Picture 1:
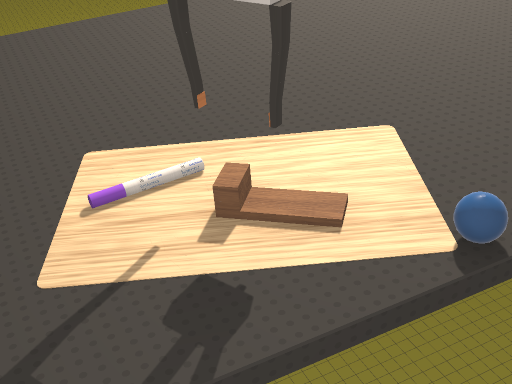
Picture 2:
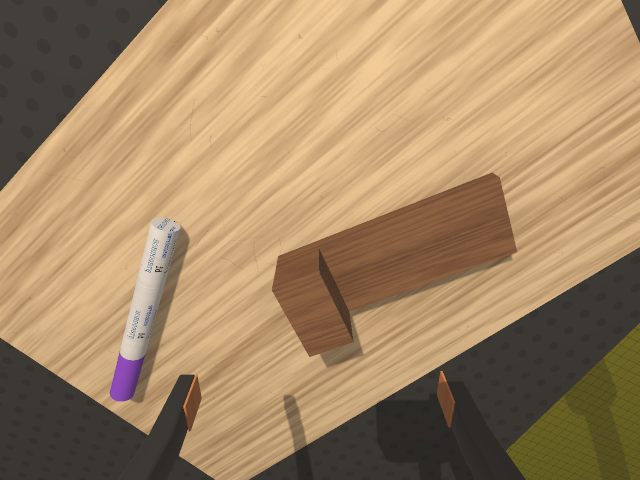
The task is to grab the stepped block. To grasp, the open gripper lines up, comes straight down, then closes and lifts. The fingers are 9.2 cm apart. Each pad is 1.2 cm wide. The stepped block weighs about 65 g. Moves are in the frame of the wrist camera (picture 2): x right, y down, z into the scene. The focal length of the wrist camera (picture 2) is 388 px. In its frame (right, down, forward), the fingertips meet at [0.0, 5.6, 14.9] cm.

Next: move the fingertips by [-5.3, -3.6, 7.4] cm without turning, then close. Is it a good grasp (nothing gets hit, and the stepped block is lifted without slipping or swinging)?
No.

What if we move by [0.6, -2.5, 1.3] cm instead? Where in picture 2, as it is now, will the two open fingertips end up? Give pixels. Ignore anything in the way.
[222, 315] and [442, 312]

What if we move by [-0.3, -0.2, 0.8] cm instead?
[197, 374] and [423, 371]
